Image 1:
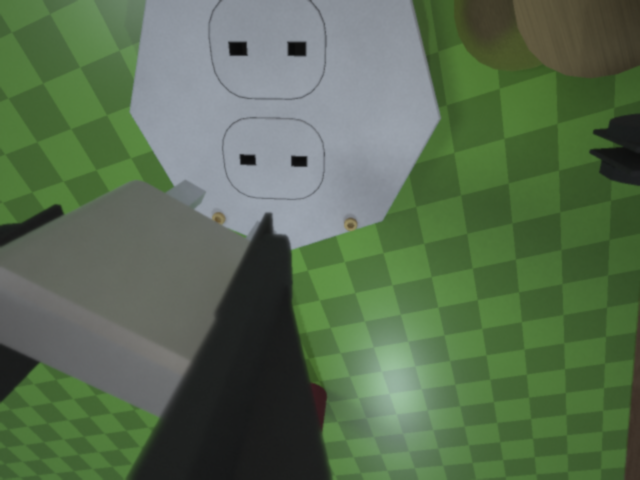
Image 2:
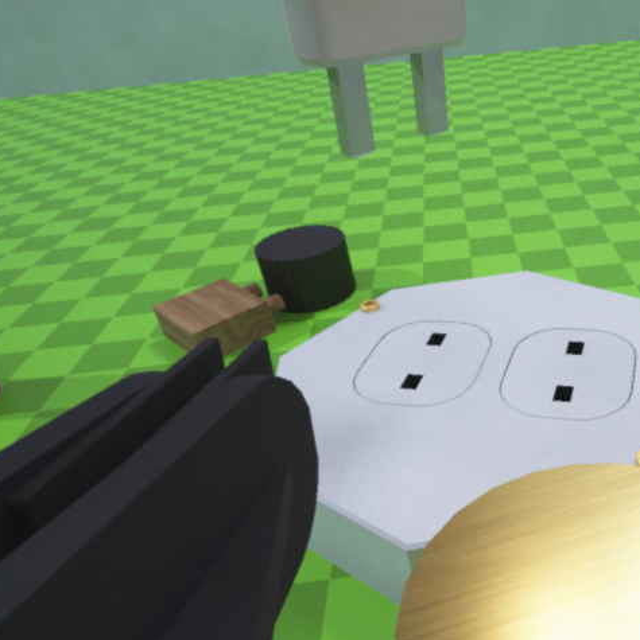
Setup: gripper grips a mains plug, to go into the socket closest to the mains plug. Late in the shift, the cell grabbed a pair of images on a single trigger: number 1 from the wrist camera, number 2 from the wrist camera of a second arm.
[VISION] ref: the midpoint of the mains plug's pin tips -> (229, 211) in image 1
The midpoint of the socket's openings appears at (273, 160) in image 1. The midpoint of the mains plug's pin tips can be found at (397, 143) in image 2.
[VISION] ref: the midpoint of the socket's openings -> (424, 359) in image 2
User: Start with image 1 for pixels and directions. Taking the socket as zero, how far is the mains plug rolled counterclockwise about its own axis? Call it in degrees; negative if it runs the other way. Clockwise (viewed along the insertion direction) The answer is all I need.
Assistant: -30
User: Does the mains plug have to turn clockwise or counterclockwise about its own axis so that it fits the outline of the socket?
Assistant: Counterclockwise
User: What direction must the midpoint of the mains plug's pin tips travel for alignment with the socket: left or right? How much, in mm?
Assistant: 0 mm
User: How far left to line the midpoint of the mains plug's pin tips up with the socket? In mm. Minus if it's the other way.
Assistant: 0
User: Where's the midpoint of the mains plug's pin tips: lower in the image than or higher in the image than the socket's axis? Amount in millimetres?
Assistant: 3 mm higher
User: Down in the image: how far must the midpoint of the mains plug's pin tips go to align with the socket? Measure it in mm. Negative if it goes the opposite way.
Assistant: +3
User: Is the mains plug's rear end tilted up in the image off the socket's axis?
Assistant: Yes
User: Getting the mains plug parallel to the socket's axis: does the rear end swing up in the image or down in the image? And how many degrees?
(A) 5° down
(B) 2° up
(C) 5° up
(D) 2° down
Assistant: D
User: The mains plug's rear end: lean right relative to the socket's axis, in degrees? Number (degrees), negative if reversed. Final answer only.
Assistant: -1
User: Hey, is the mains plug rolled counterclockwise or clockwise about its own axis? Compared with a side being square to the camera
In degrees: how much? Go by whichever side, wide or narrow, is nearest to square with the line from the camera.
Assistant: 13° counterclockwise
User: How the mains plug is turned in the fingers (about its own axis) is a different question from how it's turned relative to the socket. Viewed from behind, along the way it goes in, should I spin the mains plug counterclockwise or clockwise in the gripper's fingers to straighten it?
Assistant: counterclockwise
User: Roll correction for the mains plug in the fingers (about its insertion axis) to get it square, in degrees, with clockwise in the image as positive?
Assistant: -30°
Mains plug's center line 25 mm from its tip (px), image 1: (192, 252)
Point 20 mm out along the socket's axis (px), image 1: (262, 175)
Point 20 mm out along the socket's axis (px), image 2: (413, 297)
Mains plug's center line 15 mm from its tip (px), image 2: (388, 70)
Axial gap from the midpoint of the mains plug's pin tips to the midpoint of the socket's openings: 59 mm
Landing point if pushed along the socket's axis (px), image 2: (433, 359)
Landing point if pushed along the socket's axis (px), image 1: (272, 154)
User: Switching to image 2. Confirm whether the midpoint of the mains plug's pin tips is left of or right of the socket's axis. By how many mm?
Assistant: 2 mm right
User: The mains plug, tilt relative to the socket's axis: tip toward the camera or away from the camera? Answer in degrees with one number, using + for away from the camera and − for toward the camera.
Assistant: 0
